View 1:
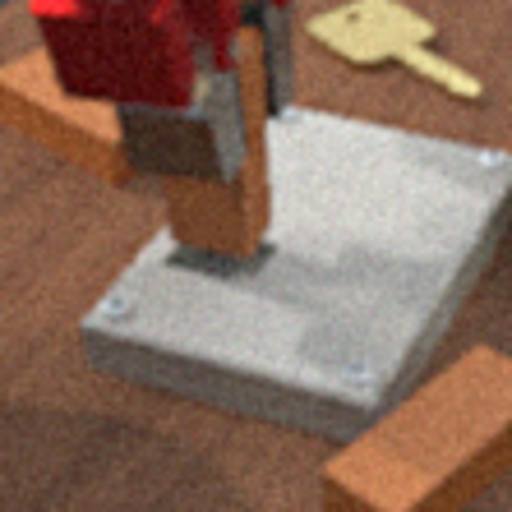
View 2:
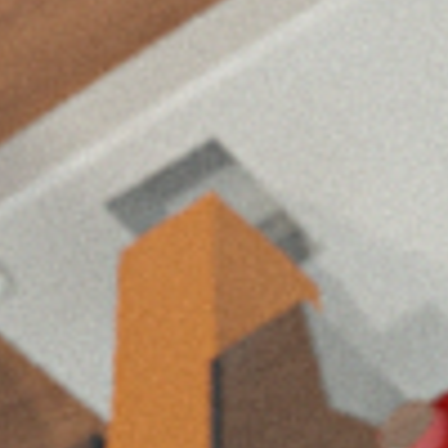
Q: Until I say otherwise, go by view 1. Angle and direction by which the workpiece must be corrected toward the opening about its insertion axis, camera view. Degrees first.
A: 3° clockwise

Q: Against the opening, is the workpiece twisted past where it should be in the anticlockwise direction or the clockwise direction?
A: anticlockwise

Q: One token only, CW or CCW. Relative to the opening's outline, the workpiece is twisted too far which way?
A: CCW
